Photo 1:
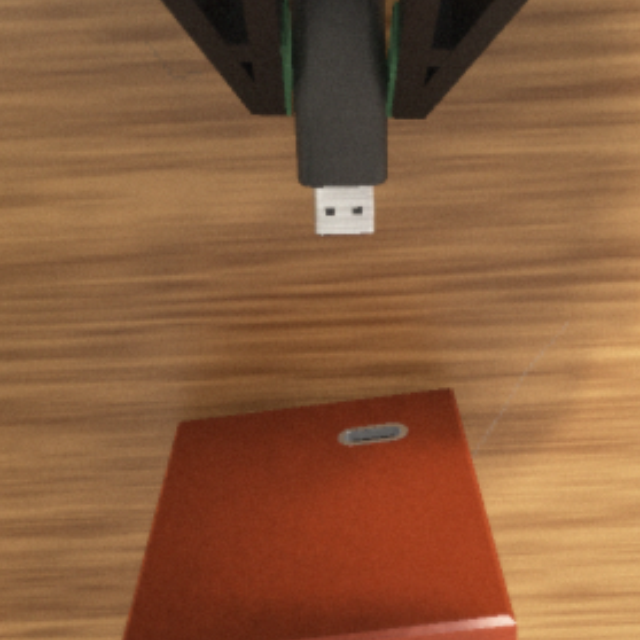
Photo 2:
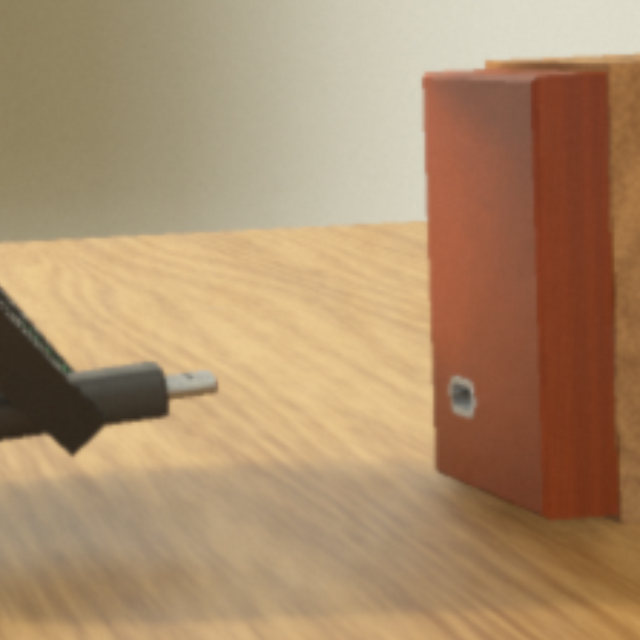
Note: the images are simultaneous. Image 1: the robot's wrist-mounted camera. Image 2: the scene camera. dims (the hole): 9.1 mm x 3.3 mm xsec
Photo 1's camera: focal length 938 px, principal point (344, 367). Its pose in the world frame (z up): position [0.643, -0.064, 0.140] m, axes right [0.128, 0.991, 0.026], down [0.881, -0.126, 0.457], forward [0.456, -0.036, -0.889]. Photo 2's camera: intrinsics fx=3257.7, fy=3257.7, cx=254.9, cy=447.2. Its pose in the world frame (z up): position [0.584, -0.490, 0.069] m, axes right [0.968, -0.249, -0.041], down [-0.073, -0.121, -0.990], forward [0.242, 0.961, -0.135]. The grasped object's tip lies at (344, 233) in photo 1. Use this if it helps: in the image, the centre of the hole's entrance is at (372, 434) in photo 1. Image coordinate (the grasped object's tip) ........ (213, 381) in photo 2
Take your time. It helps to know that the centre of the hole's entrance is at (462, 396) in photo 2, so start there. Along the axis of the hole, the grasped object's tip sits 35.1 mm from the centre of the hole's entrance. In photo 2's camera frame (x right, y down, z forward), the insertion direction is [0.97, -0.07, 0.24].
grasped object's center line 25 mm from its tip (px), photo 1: (338, 39)
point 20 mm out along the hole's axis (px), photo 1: (357, 319)
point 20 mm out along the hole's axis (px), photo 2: (322, 406)
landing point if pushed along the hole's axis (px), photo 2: (461, 363)
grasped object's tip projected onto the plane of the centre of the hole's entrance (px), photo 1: (373, 449)
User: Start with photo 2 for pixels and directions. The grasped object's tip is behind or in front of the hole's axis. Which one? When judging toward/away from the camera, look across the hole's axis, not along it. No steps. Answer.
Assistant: in front
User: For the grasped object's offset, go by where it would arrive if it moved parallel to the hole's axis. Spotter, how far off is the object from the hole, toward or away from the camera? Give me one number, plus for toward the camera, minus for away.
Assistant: +0.6 mm
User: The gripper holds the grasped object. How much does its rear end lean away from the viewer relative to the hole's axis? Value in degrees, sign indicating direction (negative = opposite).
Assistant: 6
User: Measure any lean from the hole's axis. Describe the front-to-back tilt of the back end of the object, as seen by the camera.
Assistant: Leaning away from the camera
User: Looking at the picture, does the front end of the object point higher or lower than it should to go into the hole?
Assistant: higher
